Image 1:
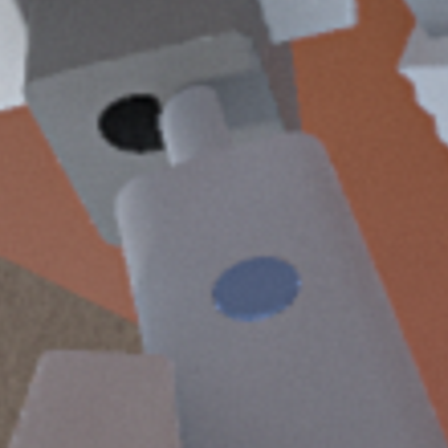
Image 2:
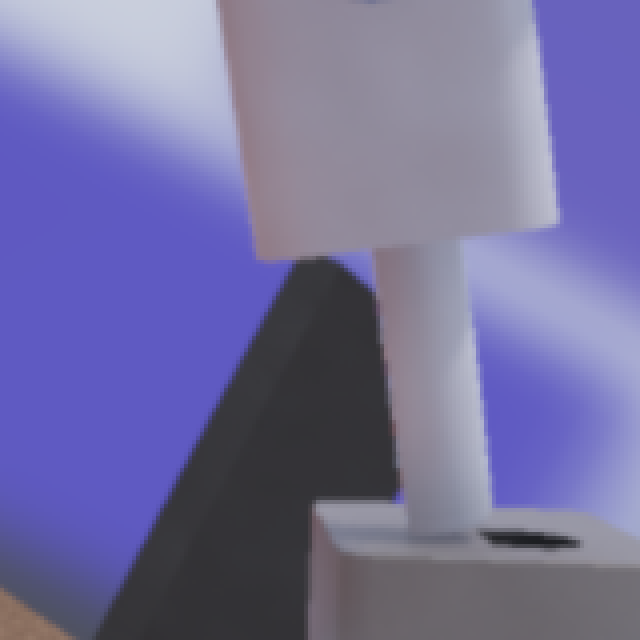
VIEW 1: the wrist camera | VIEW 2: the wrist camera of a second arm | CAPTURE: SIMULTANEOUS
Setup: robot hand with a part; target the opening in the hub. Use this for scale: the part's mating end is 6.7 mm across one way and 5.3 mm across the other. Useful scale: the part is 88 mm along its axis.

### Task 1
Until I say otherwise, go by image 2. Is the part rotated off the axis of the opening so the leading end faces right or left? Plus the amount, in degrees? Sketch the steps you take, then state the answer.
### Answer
Leading end at (437, 517)
20 mm back along its center line: (396, 188)
If it were straight, that would be at (453, 187)
The difference has a component of 53.3 px left
At about 17.21 px/mm, that's 53.3 / 17.21 = 3.1 mm
Its rear end leans asin(3.1 / 20) = 9° that way, so its leading end points right
Answer: Right, 9°
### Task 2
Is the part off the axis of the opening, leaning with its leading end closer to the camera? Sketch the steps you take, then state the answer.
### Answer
If it were straight, the part would be seen about 83° from end-on
It's seen about 71° from end-on
Its rear end leans 83 - 71 = 12° closer to the camera, so its leading end points farther from the camera
Answer: No
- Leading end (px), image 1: (198, 117)
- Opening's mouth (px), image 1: (141, 124)
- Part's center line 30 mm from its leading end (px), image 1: (271, 350)
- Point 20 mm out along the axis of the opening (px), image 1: (143, 307)
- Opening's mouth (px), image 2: (521, 538)
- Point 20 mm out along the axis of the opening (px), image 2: (538, 214)
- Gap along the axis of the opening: 1.2 mm
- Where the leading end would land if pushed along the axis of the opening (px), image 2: (436, 536)
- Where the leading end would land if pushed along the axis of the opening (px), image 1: (198, 107)
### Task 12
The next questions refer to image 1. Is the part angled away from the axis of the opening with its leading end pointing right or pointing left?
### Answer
Left
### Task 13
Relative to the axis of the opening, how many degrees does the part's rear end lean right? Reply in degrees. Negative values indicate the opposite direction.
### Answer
8
